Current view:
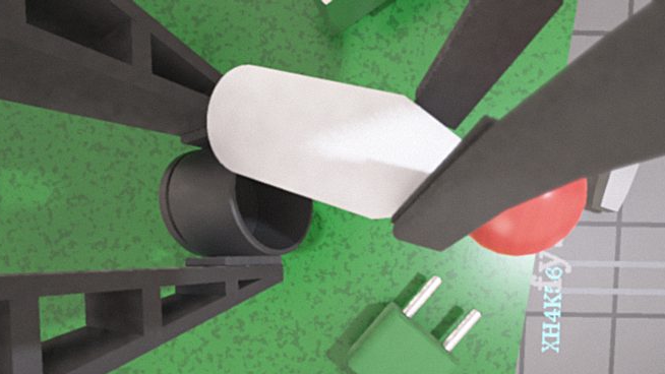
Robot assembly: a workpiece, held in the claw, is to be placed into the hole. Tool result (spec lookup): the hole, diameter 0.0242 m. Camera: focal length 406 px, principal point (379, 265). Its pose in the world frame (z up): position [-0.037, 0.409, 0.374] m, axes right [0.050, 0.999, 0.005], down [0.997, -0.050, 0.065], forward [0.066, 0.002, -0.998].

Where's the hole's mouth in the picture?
(277, 196)

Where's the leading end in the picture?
(248, 121)

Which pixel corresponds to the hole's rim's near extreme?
(238, 208)

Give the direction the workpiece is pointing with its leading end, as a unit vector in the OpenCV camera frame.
[-0.86, -0.33, 0.38]

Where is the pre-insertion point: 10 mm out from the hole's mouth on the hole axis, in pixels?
(313, 191)

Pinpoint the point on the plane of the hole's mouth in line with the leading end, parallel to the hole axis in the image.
(235, 125)

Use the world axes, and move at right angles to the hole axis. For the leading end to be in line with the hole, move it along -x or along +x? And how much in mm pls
+x, 13.3 mm

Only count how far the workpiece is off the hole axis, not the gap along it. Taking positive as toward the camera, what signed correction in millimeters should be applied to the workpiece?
-7.0 mm

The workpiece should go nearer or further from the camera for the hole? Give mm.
Further, 7.0 mm.

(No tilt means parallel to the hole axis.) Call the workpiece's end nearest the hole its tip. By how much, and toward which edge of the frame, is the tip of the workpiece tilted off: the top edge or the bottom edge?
21° toward the top edge

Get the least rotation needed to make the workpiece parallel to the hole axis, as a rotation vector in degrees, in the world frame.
[3, -10, 18]

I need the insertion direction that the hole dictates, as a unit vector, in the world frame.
[0.00, -0.88, -0.48]

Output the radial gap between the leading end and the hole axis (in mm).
17.2 mm
